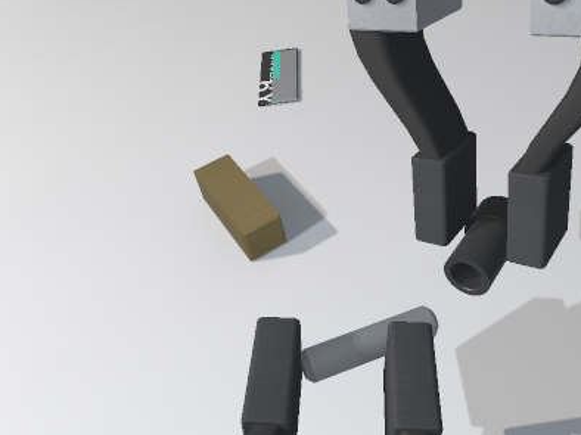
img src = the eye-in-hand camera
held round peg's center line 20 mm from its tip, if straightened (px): (389, 384)
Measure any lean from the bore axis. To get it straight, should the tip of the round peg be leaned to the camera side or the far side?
Lean it 10° to the far side.
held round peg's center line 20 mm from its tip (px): (353, 349)
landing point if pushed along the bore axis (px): (460, 278)
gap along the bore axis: 15 mm
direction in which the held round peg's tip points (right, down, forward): [0.93, -0.27, 0.27]
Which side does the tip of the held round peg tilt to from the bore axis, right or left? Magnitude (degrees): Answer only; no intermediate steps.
32° right
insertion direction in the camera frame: [0.56, -0.55, 0.62]
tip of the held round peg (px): (433, 319)
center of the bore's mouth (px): (466, 276)
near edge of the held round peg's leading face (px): (435, 314)
